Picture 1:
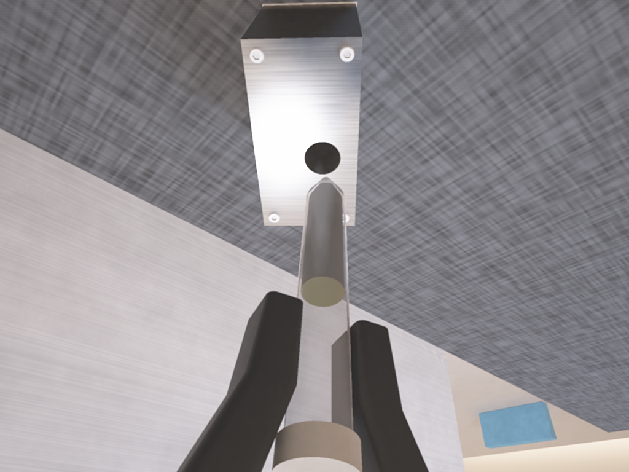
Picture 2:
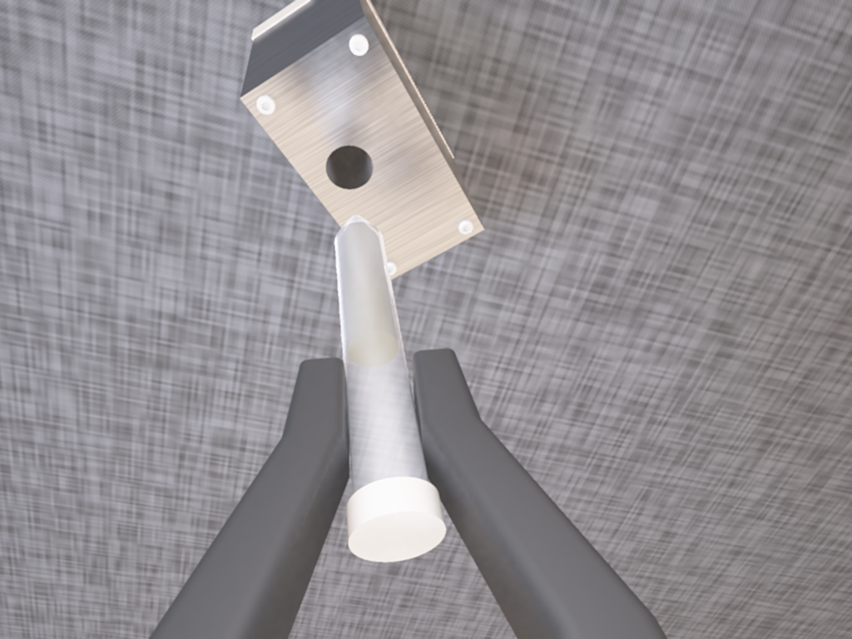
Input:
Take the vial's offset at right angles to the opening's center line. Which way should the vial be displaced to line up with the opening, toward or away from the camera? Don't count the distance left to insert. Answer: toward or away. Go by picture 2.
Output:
toward
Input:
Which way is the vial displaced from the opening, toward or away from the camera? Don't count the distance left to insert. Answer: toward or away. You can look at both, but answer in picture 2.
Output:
away
